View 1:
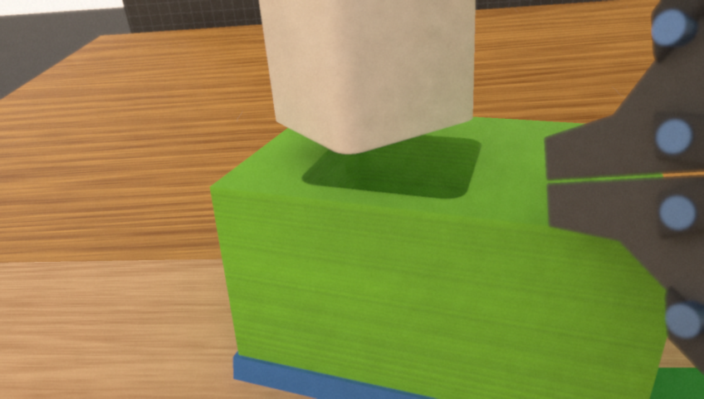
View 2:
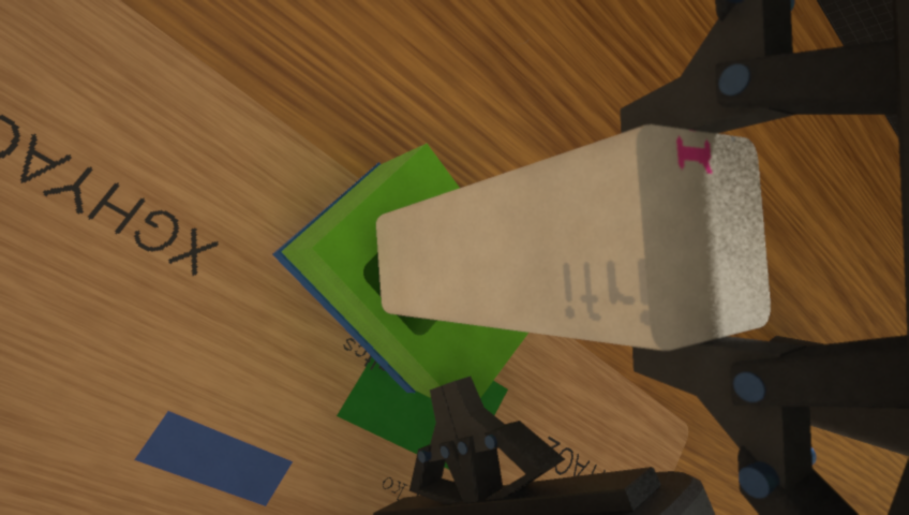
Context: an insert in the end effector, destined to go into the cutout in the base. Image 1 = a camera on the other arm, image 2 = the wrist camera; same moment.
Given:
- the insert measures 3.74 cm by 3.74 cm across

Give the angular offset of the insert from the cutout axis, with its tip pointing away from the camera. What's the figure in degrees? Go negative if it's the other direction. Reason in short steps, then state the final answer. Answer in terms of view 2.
Tip at (424, 261)
50 mm back along its center line: (499, 254)
If it were straight, that would be at (503, 259)
The difference has a component of 3.5 px nearer to the camera
At about 2.66 px/mm, that's 3.5 / 2.66 = 1.3 mm
Its back end leans asin(1.3 / 50) = 1° that way, so its tip points further from the camera
So: +1

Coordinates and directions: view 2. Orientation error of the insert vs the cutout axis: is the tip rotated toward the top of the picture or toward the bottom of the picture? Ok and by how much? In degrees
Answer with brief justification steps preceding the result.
Tip at (424, 261)
50 mm back along its center line: (499, 254)
If it were straight, that would be at (503, 259)
The difference has a component of 5.3 px toward the top of the picture
At about 3.34 px/mm, that's 5.3 / 3.34 = 1.6 mm
Its back end leans asin(1.6 / 50) = 2° that way, so its tip points toward the bottom of the picture
So: down, 2°

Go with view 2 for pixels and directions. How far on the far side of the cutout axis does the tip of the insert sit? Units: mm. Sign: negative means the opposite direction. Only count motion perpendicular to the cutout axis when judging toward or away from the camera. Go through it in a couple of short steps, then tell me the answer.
View 2: tip at (424, 261), cutout at (421, 273)
View 1: tip at (370, 118), cutout at (396, 159)
Let g be the gap along the axis, d the offset away from view 2's camera, and s the offset downward in view 2
s ≈ -4.9 mm
In view 2 it looks 0.8 mm out along the axis: 0.47 g + 0.88 d + 0.02 s = 0.8
In view 1 it looks 10.2 mm out along the axis: 0.93 g + 0.2 d - 0.32 s = 10.2
Solving: g = 10.2 mm, d = -4.4 mm
So: -4.4
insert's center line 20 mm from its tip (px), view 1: (365, 34)
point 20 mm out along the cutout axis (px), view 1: (396, 80)
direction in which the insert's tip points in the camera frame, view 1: [0.07, 0.90, 0.43]
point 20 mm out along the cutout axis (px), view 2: (446, 274)
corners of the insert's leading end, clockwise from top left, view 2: (375, 214), (461, 213), (468, 304), (382, 315)
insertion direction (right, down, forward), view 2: [-0.53, 0.02, 0.85]
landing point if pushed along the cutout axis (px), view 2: (412, 261)
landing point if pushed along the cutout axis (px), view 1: (371, 157)
